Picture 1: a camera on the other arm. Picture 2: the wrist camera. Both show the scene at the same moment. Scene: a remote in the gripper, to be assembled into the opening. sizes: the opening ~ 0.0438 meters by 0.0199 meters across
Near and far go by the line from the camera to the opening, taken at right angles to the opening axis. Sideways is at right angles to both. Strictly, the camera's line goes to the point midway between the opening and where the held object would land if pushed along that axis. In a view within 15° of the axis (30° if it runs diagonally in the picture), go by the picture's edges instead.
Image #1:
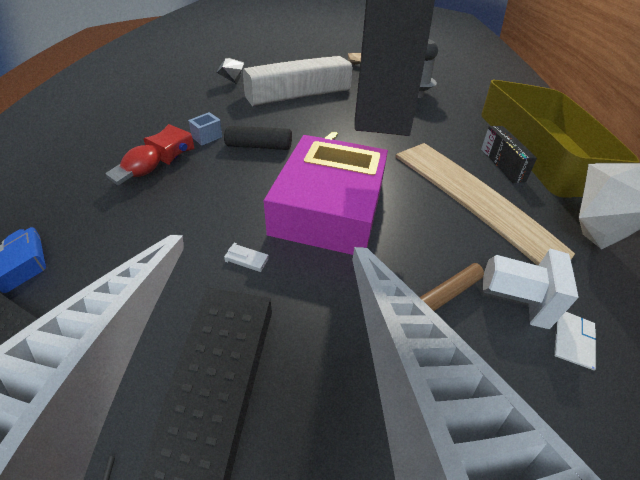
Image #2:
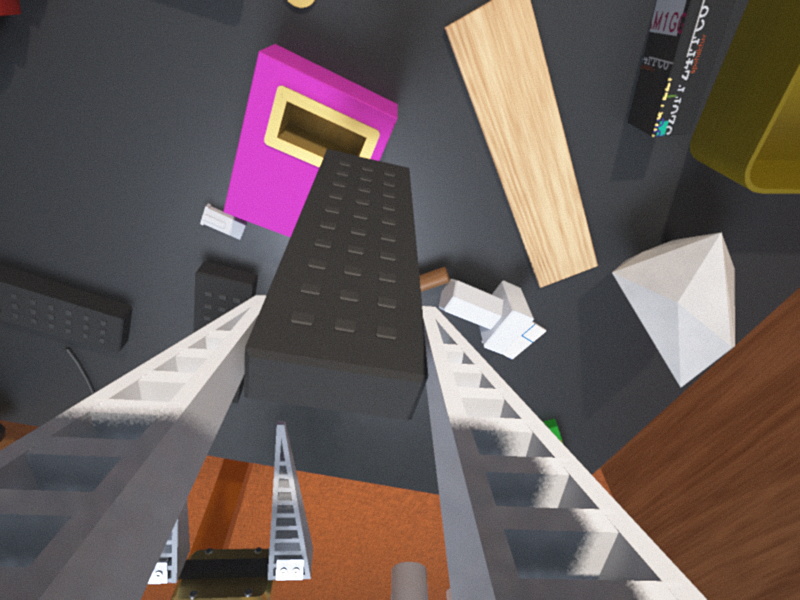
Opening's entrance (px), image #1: [343, 156]
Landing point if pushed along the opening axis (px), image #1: [376, 161]
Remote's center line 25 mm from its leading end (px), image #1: [386, 98]
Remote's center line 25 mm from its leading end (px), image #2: [362, 193]
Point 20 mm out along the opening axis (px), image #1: [345, 134]

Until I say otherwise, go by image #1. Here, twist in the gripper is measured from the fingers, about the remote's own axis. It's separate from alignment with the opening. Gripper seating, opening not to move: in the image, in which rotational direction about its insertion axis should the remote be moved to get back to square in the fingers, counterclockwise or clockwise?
Counterclockwise

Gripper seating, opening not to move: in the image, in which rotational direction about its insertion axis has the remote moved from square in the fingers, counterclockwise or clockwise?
Clockwise
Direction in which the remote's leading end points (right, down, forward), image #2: [-0.01, -0.60, 0.80]
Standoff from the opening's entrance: 29.3 mm
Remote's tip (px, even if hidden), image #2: [365, 173]

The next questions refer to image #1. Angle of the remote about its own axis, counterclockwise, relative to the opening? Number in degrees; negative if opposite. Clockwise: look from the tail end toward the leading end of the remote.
+11.3
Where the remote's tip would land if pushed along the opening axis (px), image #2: [368, 154]
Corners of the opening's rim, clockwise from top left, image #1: [319, 145], [372, 155], [368, 168], [312, 158]
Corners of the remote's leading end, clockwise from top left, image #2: [329, 151], [406, 168], [399, 194], [326, 178]
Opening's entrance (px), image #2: [321, 137]
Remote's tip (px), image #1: [381, 128]
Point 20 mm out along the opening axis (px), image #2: [316, 149]

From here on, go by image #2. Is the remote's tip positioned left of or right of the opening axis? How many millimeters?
26.3 mm right

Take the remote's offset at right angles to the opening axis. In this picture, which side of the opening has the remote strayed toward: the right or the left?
It has strayed toward the right.
